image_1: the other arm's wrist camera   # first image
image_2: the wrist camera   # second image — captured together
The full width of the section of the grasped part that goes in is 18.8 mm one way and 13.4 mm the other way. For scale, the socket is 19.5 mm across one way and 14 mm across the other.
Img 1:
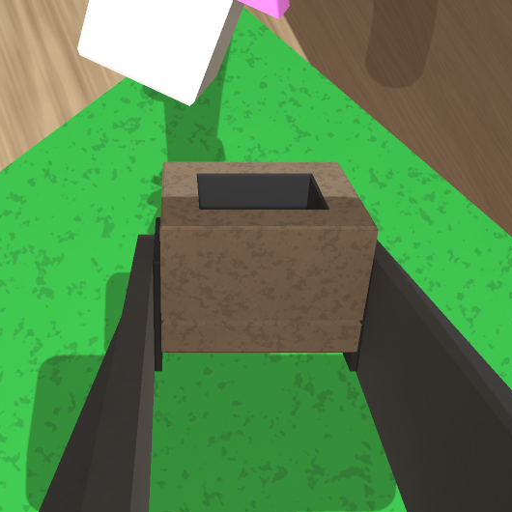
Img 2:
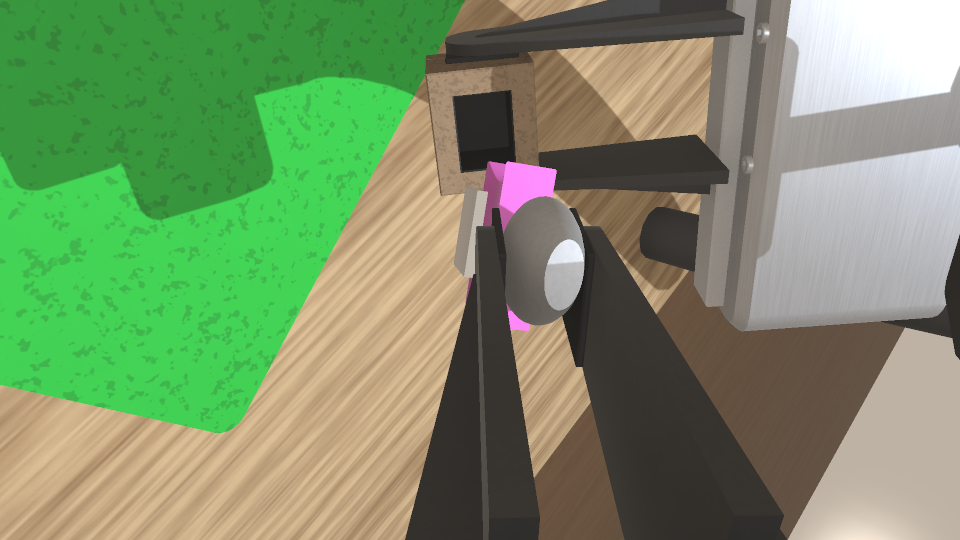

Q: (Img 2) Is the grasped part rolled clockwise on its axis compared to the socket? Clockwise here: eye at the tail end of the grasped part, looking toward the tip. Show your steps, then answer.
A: Across its tip, its midline runs from (480, 265) to (491, 192)
Matched to the socket, that would run from (490, 265) to (481, 192)
So it's rolled about 17° clockwise
So: yes

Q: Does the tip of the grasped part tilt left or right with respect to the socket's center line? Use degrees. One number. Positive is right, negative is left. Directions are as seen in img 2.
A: -10

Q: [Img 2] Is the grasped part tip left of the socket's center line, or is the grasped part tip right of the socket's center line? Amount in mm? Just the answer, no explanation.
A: 4.4 mm left

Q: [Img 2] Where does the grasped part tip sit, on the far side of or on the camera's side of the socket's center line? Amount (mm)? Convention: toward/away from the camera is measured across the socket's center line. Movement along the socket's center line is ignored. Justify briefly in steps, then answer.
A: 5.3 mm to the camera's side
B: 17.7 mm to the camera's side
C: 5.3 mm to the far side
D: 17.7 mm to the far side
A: Img 2: tip at (485, 229), socket at (485, 132)
Img 1: tip at (148, 68), socket at (259, 190)
Let g be the gap along the axis, d the offset away from img 2's camera, and s the offset to the right in img 2
s ≈ -4.4 mm
In img 2 it looks 22.5 mm out along the axis: 0.31 g + 0.95 d + 0.04 s = 22.5
In img 1 it looks 17.6 mm out along the axis: 0.92 g - 0.09 d - 0.39 s = 17.6
Solving: g = 19.0 mm, d = 17.7 mm
So: D

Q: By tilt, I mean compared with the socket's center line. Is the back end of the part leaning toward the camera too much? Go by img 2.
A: Yes

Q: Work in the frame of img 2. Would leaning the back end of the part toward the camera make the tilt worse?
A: Yes

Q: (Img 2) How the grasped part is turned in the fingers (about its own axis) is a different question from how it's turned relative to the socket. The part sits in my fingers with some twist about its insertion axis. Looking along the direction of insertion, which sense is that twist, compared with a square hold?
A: Clockwise

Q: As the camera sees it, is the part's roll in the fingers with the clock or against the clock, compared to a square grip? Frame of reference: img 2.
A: with the clock
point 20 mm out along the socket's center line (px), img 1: (267, 67)
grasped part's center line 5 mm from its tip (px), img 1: (158, 38)
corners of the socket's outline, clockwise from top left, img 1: (198, 174), (310, 174), (326, 208), (201, 208)
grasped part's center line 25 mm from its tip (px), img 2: (506, 241)
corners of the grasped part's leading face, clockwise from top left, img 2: (466, 188), (516, 196), (505, 268), (454, 261)
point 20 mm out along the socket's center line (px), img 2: (491, 159)
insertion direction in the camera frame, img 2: [-0.05, -0.49, 0.87]
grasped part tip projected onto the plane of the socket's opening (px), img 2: (480, 198)
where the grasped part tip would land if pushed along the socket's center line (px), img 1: (150, 183)

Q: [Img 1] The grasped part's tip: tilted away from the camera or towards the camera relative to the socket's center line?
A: away

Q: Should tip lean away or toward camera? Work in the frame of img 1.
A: toward
